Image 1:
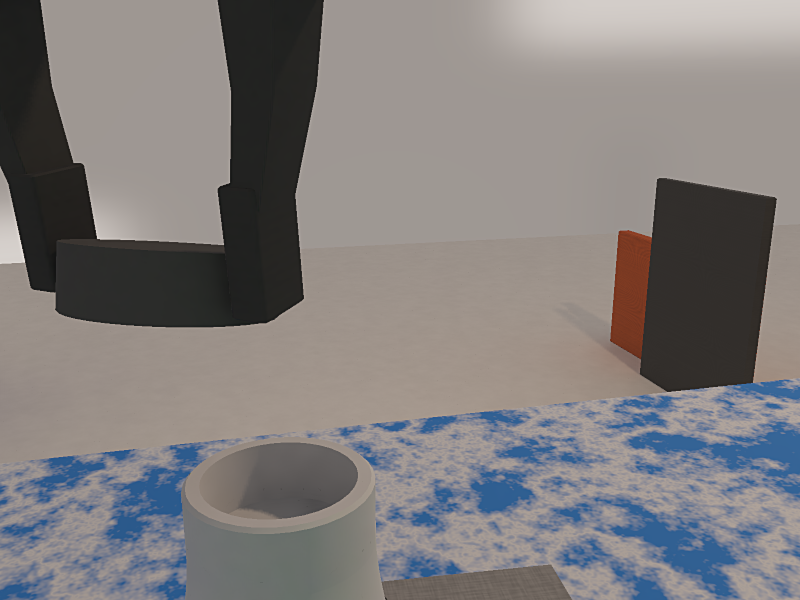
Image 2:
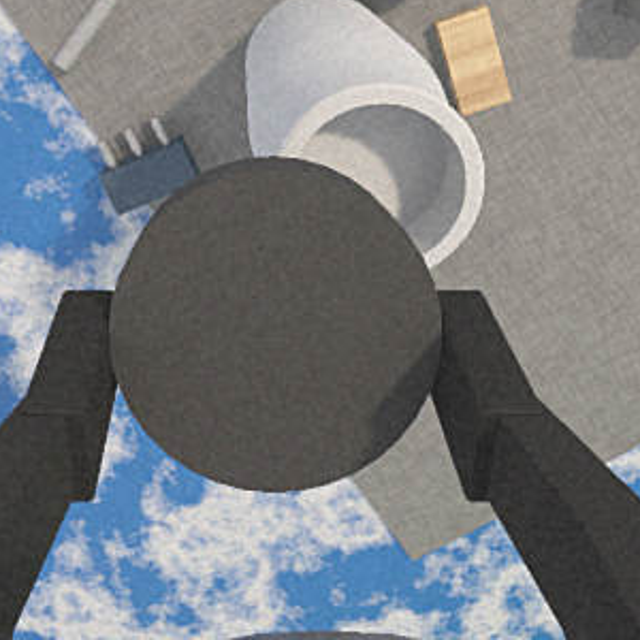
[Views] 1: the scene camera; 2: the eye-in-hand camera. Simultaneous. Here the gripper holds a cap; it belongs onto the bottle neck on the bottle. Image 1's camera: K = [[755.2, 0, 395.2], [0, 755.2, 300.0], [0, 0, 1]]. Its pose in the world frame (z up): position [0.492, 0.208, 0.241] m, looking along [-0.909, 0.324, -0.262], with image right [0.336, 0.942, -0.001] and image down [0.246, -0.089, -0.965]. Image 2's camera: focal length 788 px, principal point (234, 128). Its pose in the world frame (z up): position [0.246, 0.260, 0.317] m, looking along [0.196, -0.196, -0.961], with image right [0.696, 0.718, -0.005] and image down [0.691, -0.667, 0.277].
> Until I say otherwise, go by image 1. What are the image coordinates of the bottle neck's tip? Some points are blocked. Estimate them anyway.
(279, 477)
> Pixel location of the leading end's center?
(171, 312)
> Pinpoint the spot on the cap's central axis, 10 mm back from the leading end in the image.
(172, 272)
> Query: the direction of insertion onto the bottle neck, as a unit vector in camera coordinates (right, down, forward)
[0.00, 0.97, 0.26]
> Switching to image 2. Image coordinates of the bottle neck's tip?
(378, 188)
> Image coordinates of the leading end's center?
(271, 301)
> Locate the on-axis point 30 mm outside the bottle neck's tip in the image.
(404, 242)
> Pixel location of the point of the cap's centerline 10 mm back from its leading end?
(273, 320)
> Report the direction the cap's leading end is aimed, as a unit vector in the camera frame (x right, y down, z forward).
[0.01, -0.10, 0.99]
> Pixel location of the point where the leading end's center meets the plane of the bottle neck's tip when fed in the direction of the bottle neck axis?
(264, 211)
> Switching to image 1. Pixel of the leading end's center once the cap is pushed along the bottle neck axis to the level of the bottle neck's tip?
(184, 466)
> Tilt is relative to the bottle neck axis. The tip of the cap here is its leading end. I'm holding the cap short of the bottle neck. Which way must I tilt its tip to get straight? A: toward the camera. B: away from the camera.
B
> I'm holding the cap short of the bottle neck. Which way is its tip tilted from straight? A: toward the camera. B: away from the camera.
A
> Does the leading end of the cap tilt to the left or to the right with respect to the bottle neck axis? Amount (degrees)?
6° left
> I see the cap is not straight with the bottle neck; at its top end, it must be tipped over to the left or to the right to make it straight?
It must be tipped to the left.
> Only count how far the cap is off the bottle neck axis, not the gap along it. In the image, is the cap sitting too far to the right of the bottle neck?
No
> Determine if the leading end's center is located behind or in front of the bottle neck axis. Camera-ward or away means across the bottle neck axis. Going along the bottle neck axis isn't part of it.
behind
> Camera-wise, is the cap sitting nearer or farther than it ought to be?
farther
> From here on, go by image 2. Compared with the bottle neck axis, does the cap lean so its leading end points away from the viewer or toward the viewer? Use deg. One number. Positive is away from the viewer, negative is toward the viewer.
10
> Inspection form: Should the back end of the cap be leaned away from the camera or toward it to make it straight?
The back end should be leaned 10° away from the camera.
